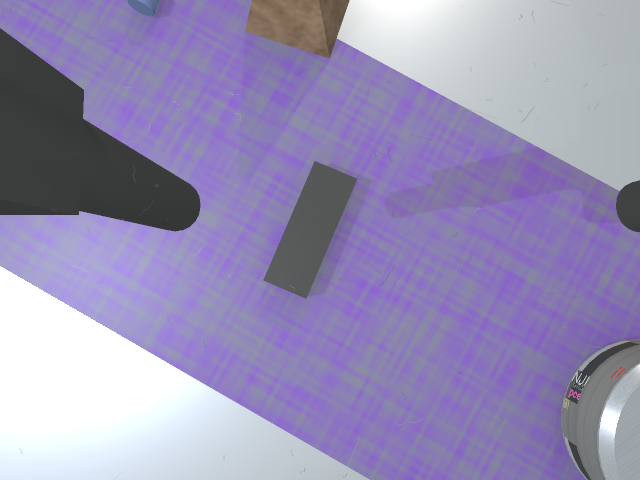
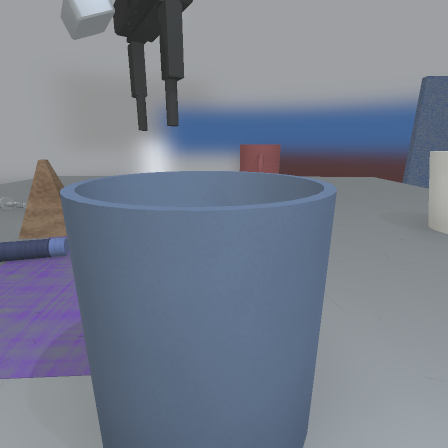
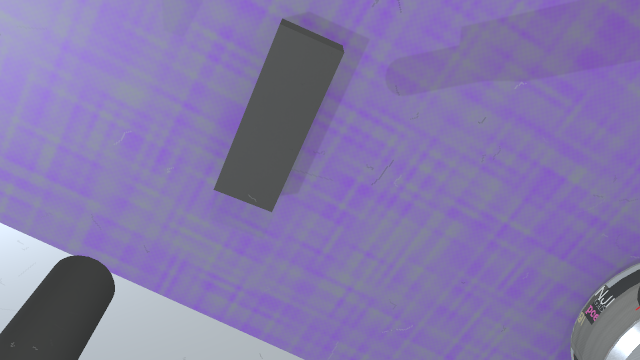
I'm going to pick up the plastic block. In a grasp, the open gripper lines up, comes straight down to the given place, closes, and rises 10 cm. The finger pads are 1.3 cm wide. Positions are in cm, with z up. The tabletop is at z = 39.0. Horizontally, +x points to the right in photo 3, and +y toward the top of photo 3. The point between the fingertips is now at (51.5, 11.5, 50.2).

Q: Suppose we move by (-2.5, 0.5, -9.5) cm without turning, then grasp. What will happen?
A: The fingers miss it, and close on air.

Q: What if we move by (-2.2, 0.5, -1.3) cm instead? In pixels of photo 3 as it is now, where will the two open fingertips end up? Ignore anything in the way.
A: (32, 229) and (514, 235)
